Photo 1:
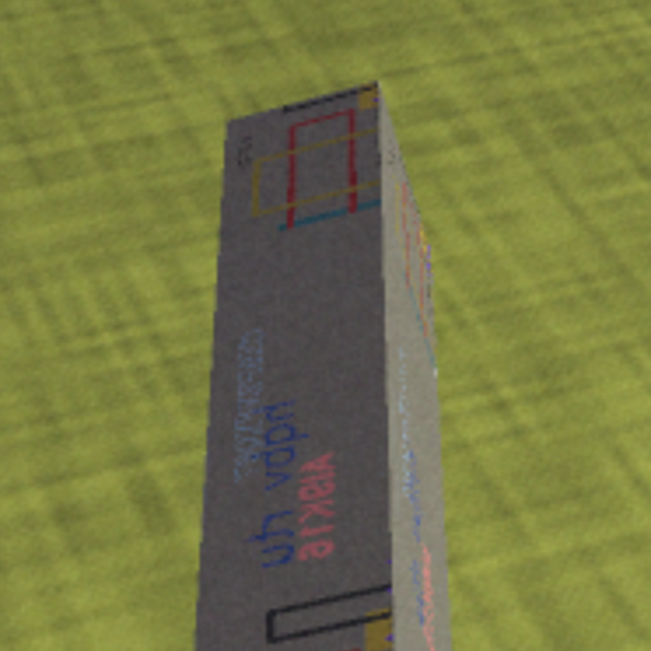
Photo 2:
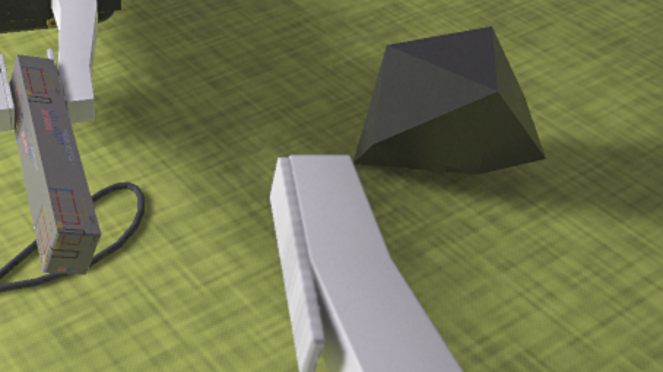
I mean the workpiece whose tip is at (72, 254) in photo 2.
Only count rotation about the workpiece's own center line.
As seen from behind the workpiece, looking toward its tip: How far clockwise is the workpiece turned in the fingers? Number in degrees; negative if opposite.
-16
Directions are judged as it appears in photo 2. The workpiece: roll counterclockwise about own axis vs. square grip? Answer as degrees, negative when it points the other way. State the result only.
-16
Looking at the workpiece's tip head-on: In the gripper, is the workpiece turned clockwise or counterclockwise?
Clockwise
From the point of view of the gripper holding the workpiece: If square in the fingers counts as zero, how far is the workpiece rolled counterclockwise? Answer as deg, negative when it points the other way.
16
